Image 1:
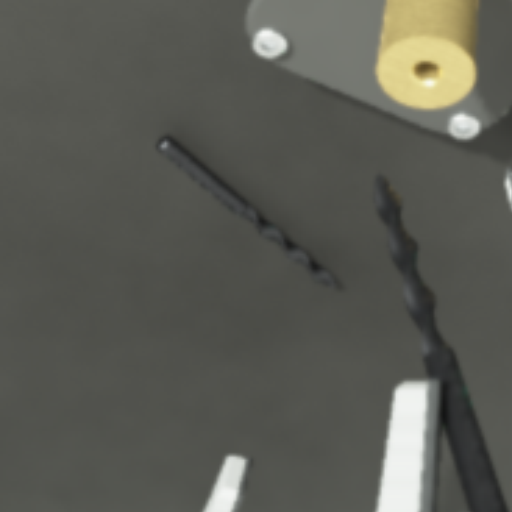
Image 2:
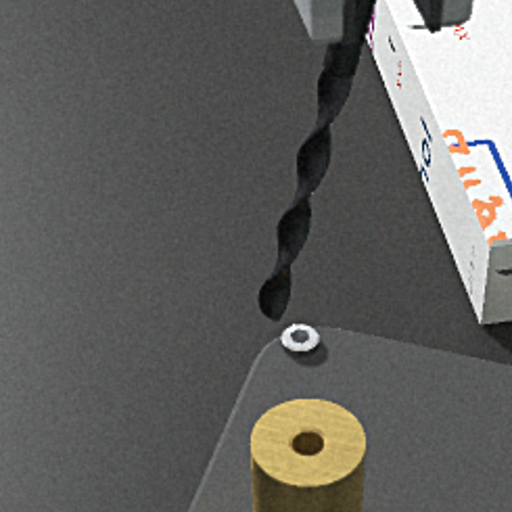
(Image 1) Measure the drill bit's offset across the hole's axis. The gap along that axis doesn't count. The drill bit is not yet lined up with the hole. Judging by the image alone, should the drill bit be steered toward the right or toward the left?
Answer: Toward the right

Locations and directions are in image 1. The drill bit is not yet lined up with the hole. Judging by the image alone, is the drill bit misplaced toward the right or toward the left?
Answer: Toward the left

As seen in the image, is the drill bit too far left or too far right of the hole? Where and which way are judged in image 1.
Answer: Too far left

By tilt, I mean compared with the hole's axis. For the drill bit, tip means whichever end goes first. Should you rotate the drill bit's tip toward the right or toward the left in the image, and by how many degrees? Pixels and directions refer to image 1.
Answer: Toward the right, 16°

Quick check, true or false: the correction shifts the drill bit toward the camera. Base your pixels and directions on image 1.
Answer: False

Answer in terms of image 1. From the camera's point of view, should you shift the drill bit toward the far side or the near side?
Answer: The far side

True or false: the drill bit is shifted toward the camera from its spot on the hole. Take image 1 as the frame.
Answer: True

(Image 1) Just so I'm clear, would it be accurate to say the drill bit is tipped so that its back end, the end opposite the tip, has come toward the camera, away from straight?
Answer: Yes

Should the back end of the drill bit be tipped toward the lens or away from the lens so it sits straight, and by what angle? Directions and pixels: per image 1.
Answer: Away from the lens, 11°
